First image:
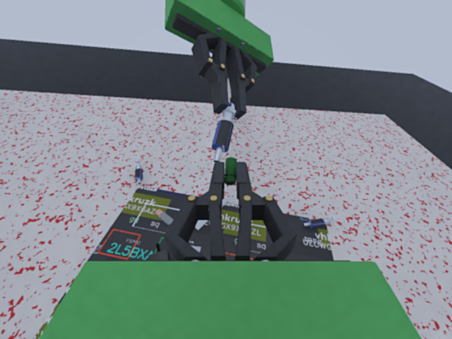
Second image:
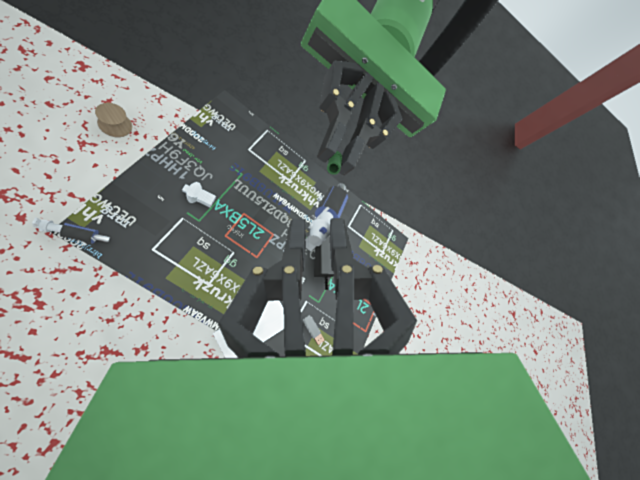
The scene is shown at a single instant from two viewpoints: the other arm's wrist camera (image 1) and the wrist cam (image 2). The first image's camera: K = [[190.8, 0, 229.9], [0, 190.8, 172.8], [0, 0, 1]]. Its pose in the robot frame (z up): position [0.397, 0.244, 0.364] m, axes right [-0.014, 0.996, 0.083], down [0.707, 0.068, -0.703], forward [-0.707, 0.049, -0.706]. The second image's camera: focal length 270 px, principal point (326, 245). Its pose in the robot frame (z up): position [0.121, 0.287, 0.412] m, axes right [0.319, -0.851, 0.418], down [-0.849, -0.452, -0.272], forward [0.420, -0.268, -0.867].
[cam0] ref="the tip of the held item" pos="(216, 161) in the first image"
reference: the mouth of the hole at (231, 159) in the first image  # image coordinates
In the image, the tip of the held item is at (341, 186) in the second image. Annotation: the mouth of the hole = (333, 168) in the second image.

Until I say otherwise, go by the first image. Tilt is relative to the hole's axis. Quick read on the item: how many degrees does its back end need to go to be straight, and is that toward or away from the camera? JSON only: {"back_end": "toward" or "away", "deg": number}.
{"back_end": "toward", "deg": 5}
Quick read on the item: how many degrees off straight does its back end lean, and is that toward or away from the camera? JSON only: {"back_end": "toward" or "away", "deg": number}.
{"back_end": "away", "deg": 5}
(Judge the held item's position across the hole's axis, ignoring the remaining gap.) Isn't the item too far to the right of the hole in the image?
No
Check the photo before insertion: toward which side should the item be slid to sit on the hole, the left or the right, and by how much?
The right, 13.8 mm
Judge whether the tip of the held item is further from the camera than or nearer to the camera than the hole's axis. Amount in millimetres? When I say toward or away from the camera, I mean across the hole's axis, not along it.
9.2 mm further
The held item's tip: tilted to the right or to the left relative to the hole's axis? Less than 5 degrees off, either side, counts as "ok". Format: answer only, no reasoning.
Left
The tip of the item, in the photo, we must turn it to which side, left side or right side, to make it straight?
right
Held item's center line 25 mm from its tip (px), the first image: (221, 140)
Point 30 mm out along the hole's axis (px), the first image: (232, 131)
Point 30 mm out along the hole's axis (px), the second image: (330, 186)
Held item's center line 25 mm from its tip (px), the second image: (334, 202)
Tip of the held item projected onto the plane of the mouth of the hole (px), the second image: (341, 186)
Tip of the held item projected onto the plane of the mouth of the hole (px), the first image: (216, 162)
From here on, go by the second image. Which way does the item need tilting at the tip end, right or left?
Left
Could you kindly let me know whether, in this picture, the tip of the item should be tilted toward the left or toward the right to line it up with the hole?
The tip should be tilted toward the left.
